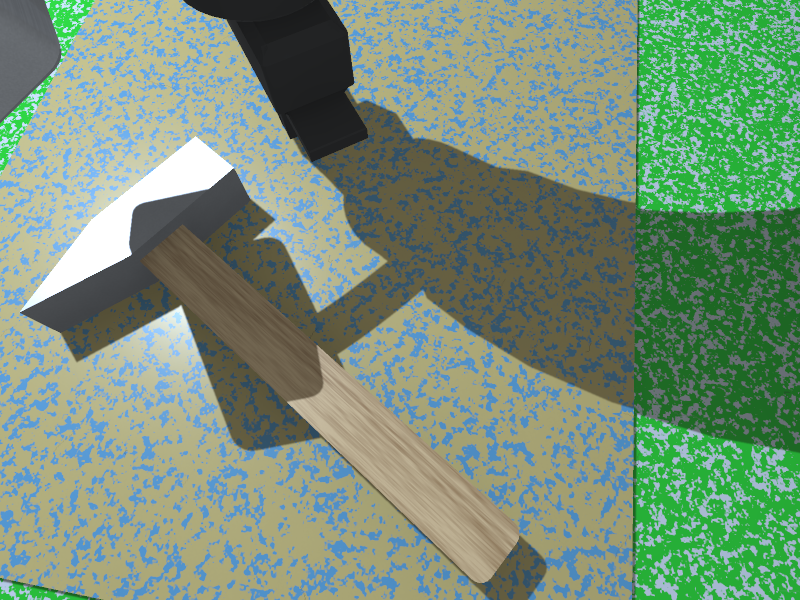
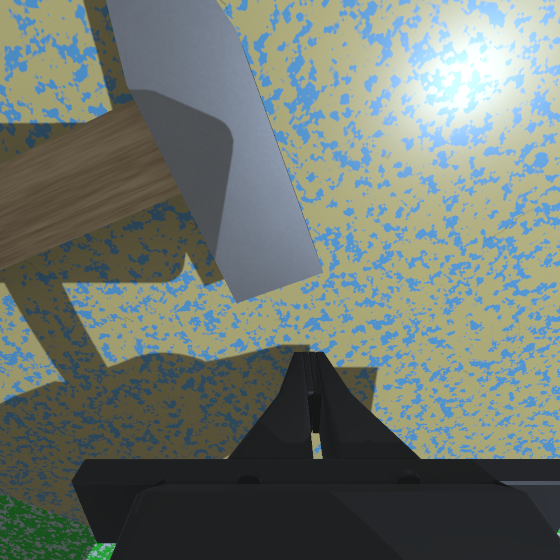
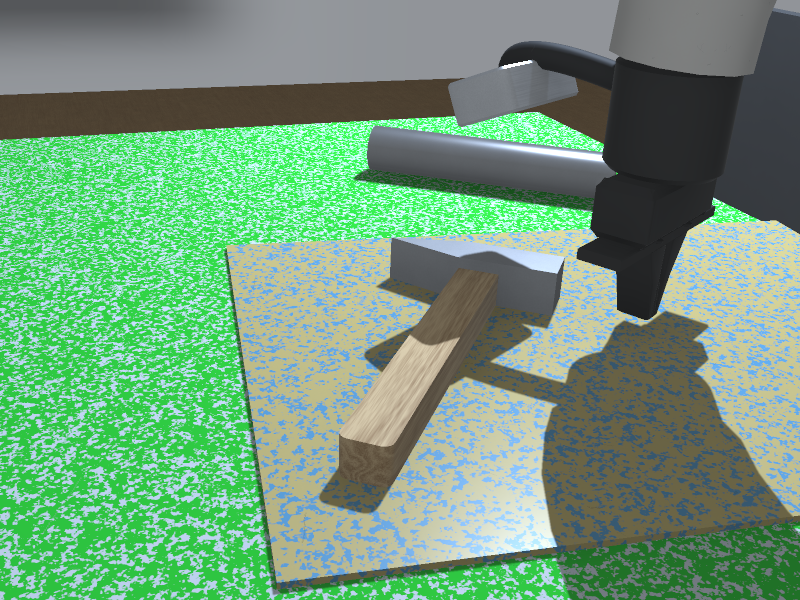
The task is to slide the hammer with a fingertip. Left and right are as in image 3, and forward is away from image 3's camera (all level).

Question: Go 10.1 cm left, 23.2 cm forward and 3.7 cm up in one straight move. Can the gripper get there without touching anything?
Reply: Yes
